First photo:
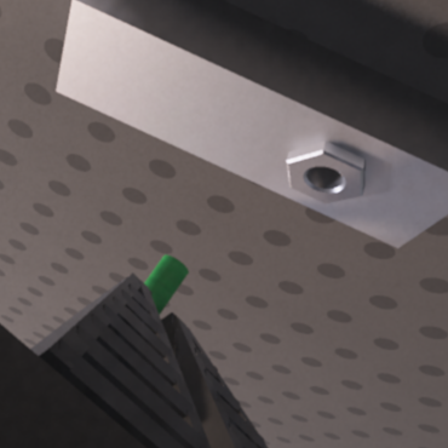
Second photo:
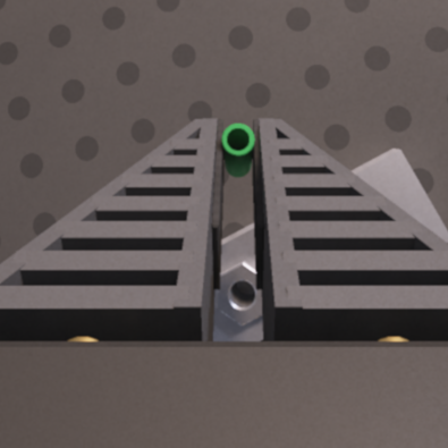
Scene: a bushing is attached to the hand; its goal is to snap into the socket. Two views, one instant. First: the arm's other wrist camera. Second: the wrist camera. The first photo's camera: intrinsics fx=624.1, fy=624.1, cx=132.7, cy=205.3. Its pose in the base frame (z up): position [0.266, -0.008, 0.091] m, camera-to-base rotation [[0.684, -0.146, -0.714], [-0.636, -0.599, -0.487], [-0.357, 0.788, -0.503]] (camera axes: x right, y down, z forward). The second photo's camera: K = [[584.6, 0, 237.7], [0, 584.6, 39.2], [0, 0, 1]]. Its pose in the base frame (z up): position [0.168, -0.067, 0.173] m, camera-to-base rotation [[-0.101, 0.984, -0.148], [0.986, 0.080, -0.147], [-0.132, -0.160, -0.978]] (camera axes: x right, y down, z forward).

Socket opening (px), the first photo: [324, 179]
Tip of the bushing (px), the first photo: [175, 264]
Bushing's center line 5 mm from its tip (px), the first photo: [162, 283]
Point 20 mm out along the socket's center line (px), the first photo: [299, 272]
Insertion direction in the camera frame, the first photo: [0.36, -0.79, 0.50]
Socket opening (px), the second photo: [242, 294]
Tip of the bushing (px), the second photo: [238, 164]
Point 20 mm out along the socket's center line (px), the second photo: [230, 318]
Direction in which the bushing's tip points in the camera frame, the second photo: [0.00, 0.36, 0.93]
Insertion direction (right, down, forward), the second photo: [0.13, 0.16, 0.98]
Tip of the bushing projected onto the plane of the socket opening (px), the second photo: [245, 161]
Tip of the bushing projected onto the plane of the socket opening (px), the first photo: [195, 213]
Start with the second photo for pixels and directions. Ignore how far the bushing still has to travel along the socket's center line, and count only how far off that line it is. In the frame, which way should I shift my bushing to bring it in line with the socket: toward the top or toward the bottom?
bottom
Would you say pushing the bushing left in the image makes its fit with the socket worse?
No
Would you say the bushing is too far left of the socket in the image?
No
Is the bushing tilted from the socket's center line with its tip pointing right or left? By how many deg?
Left, 7°
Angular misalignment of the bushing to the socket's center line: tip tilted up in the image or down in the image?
Down
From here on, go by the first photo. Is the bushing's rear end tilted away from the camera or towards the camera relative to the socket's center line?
Away
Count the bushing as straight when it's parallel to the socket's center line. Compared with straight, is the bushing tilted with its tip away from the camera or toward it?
It's tilted with its tip toward the camera.
